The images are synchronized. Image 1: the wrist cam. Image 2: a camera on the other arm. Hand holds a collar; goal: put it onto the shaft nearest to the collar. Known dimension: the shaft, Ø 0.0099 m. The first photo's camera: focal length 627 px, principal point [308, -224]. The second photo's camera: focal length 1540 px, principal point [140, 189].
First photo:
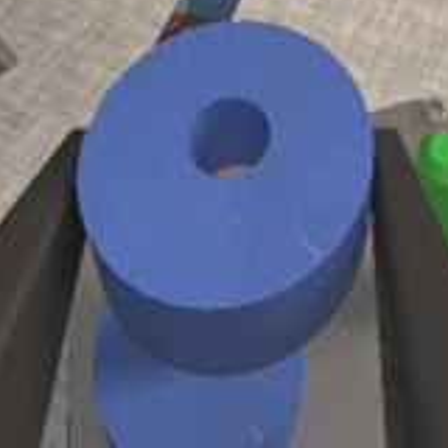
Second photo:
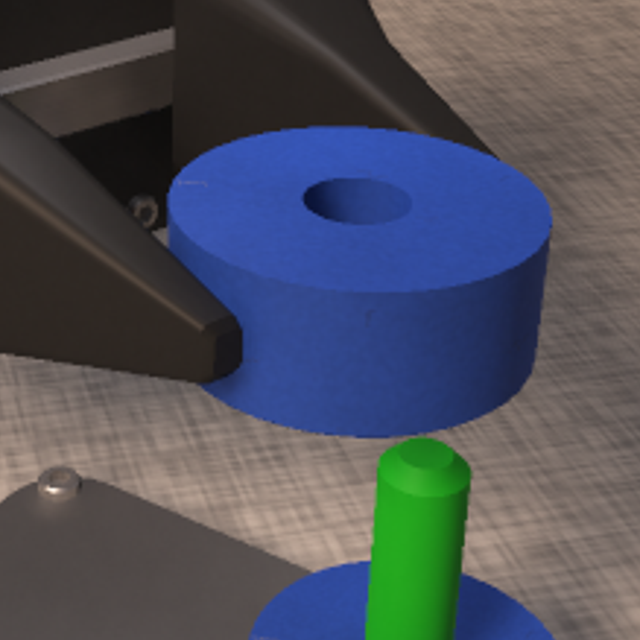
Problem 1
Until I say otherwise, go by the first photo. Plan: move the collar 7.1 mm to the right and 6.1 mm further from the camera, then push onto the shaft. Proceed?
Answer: Not yet. That move goes the wrong way. Shift the collar 7.1 mm to the left and 6.1 mm further from the camera. Then push it straight on.
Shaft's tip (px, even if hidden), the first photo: [188, 235]
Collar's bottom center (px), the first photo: [235, 204]
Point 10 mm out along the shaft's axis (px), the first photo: [183, 197]
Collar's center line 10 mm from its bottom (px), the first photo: [231, 159]
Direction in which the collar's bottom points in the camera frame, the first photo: [0.00, 0.89, 0.45]
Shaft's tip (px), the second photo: [425, 453]
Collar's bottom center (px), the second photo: [349, 335]
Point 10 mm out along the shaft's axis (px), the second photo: [433, 373]
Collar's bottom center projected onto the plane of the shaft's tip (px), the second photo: [341, 463]
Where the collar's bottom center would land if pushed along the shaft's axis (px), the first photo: [240, 266]
